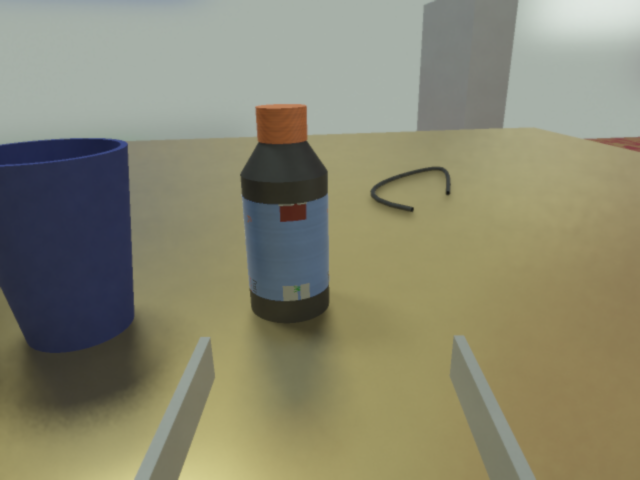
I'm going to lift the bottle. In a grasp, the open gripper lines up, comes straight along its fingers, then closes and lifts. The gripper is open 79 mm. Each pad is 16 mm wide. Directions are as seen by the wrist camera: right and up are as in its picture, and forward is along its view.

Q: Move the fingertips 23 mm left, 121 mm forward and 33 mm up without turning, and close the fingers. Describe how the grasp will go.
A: It's held firmly, and lifts cleanly.
